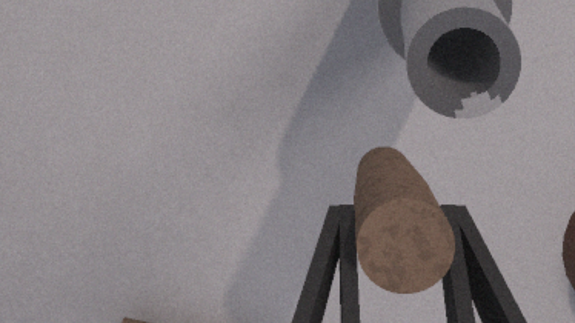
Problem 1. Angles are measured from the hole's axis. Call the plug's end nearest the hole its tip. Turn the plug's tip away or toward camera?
toward

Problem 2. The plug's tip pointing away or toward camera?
away

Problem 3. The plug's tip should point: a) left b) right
b

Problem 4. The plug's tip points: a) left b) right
a

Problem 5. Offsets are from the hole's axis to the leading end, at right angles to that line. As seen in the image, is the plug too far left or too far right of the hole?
Too far left

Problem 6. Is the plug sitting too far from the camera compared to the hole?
Yes

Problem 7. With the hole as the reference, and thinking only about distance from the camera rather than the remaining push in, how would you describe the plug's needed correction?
Closer to the camera

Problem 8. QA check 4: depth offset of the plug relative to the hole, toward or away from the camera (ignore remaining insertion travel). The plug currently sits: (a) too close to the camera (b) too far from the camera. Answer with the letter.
b
